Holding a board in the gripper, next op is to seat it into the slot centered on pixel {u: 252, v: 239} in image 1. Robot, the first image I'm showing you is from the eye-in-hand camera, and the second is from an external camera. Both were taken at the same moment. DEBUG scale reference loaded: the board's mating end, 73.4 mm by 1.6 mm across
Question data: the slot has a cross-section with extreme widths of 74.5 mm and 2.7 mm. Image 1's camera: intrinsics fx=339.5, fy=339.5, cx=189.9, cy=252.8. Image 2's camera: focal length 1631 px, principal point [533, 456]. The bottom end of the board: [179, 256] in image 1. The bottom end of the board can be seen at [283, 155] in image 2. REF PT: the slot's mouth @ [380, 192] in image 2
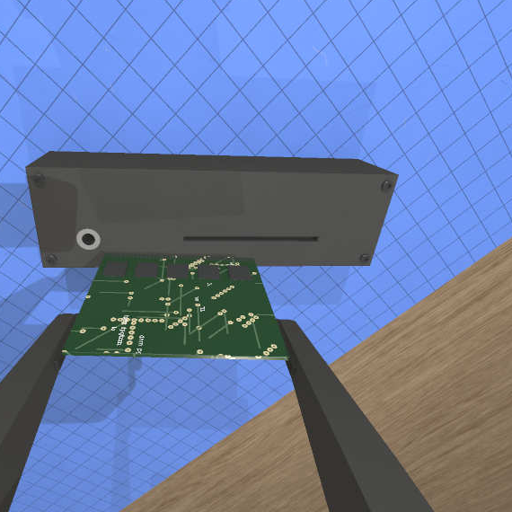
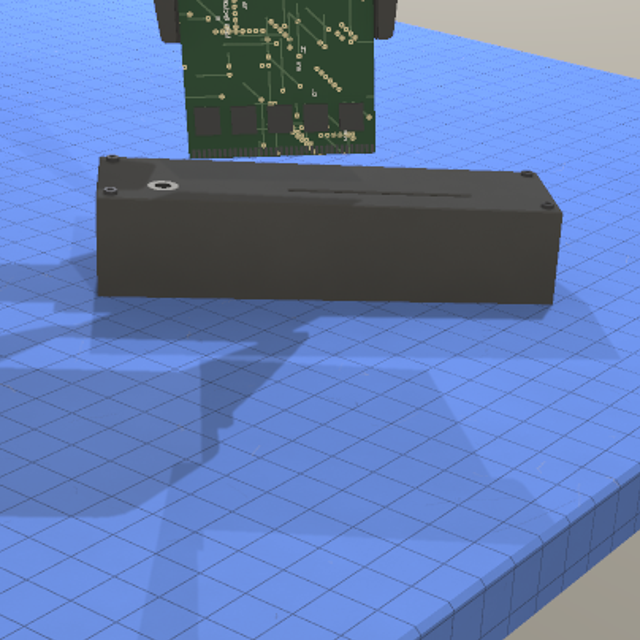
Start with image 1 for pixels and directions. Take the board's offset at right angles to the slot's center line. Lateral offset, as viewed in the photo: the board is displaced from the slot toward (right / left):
Left
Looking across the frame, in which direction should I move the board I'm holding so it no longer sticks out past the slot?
To the right.
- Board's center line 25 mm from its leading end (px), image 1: [179, 284]
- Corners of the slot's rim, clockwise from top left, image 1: [184, 237], [317, 237], [316, 241], [184, 241]
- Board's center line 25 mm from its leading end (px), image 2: [280, 94]
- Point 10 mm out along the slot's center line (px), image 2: [382, 169]
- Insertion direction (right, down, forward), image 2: [-0.10, 0.89, 0.45]
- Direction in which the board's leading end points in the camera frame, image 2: [-0.03, 0.87, 0.49]
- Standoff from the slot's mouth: 1.48 cm
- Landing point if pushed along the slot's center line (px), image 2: [282, 191]
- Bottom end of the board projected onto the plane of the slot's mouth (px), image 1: [178, 243]
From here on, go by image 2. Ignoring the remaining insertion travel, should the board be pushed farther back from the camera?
Yes.
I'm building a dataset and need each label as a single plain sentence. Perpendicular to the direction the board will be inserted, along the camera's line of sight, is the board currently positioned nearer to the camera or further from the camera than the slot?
It is positioned nearer to the camera.
